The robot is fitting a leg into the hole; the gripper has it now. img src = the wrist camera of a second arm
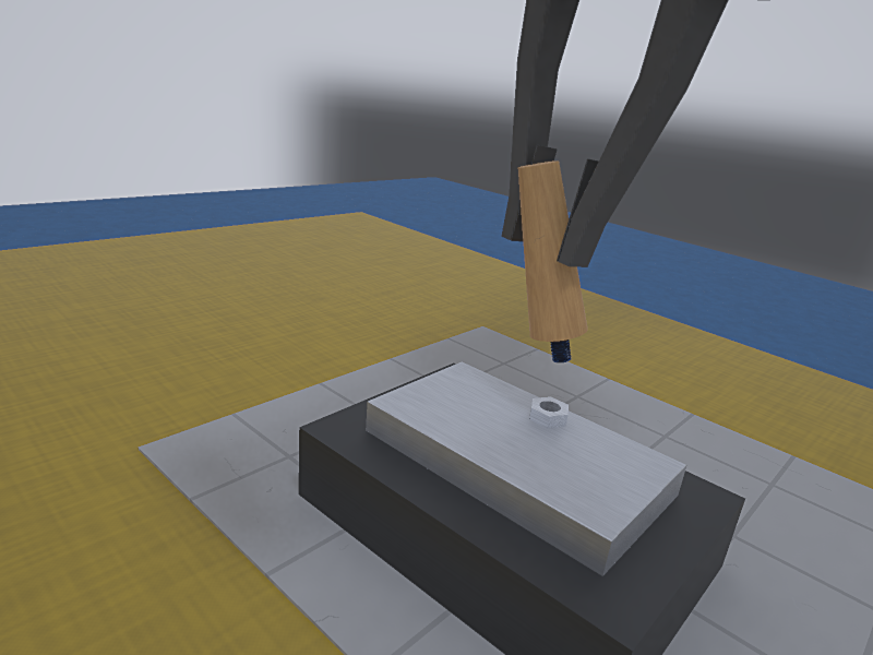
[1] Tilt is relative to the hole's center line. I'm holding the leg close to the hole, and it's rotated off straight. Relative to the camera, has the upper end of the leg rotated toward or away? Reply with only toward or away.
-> away
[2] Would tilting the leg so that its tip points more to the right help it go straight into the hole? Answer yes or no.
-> no
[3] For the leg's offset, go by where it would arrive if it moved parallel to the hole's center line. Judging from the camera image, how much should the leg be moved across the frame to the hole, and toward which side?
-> 1 mm toward the left
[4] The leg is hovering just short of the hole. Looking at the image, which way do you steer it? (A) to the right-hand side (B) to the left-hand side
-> B
